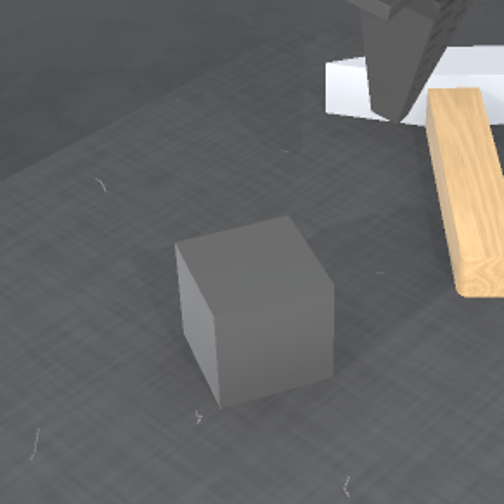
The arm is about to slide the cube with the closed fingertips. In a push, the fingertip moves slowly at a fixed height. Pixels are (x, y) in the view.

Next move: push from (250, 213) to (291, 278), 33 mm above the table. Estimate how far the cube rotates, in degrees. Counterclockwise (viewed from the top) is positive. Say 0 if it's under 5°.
-40
